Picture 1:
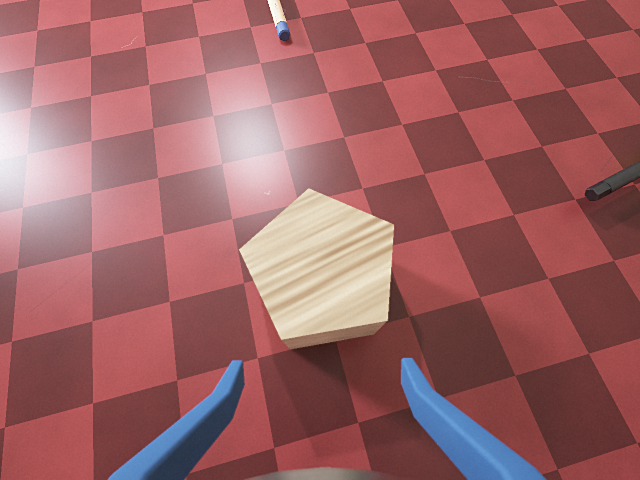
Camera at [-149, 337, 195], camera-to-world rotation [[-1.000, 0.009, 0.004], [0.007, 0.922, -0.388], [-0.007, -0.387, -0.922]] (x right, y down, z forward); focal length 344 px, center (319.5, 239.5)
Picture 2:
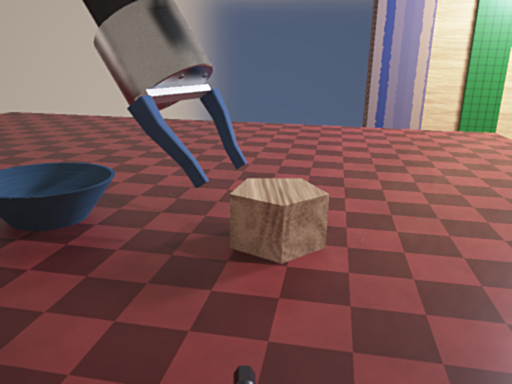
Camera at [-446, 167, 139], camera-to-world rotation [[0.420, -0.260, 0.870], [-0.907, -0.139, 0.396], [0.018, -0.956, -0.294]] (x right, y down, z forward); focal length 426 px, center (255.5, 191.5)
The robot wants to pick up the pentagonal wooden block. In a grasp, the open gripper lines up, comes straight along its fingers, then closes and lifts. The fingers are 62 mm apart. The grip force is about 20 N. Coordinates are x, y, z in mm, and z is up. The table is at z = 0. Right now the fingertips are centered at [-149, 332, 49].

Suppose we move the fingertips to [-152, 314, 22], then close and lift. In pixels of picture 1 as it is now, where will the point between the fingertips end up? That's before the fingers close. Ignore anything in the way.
[328, 333]

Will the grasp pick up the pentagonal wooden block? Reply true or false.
true
